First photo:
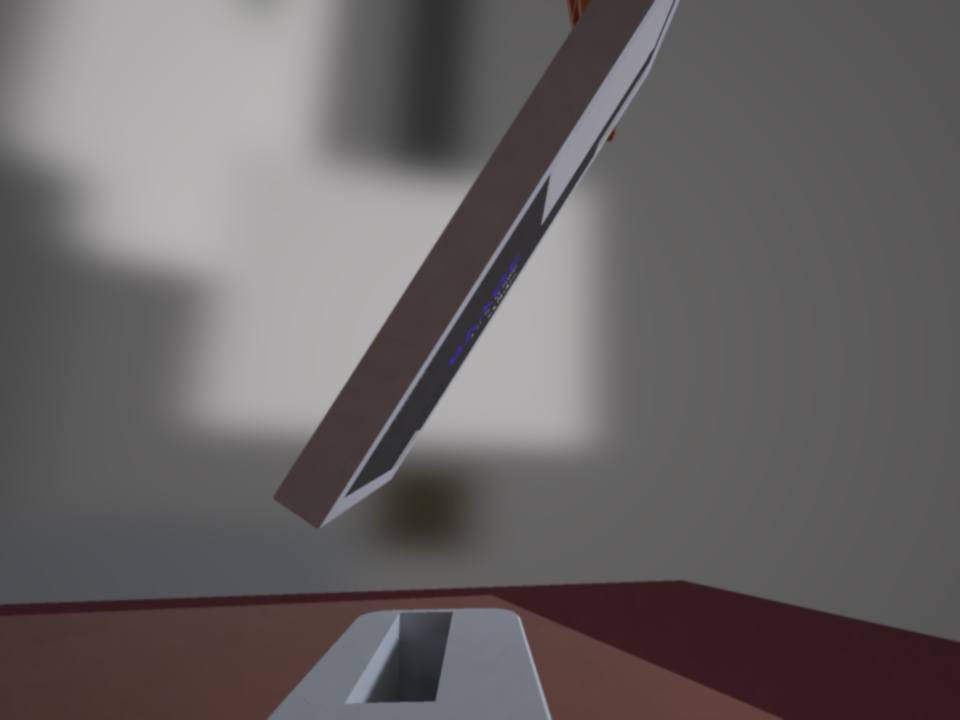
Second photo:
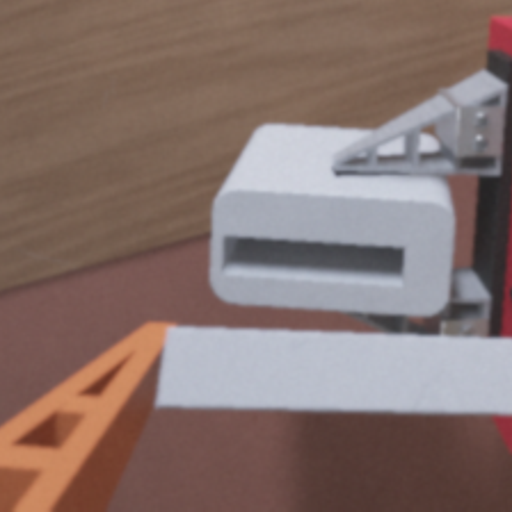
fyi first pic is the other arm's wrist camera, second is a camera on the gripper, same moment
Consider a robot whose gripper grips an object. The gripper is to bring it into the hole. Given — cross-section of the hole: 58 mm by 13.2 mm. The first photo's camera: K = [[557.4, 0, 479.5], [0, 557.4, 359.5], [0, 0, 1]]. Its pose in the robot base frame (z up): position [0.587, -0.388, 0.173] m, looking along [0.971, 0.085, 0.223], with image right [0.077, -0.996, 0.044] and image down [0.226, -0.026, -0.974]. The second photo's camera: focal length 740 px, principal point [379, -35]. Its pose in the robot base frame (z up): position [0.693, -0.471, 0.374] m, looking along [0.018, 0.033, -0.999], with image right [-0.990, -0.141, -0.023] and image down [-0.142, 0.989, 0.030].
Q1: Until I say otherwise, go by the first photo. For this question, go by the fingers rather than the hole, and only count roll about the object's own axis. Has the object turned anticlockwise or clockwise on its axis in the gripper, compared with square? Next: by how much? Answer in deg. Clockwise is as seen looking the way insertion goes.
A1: 3 degrees anticlockwise

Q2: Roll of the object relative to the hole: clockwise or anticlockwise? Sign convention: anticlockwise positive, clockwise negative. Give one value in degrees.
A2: -1

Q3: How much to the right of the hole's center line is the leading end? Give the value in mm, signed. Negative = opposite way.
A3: -14.2

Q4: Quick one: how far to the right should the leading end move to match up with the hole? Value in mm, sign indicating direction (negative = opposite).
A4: 14.2

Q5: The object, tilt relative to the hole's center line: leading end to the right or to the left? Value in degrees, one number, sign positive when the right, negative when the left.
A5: -31

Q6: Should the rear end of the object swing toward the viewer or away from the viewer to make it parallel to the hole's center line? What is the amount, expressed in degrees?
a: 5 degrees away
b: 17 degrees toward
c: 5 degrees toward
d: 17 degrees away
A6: d

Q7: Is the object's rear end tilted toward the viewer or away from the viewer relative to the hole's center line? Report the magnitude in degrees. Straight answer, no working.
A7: 17 degrees toward

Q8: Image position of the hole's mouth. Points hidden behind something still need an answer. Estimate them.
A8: [412, 645]

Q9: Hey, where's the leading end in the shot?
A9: [344, 487]

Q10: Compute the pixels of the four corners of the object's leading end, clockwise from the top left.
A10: [271, 498], [361, 460], [390, 480], [318, 530]

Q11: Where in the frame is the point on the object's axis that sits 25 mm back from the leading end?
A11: [409, 385]

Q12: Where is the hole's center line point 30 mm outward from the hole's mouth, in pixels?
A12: [413, 488]

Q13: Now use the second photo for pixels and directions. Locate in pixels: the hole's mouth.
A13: [313, 260]

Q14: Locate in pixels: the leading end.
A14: [298, 363]

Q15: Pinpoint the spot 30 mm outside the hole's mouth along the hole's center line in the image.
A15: [301, 313]

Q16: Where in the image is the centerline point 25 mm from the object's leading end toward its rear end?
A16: [306, 364]

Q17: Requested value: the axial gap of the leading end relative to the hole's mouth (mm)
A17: 30.5

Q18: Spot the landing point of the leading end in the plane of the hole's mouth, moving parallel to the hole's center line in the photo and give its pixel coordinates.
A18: [310, 303]

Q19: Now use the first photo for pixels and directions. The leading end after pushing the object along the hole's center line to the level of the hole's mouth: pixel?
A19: [339, 647]

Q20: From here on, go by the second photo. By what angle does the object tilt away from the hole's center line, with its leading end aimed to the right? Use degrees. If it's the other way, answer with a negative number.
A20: -4
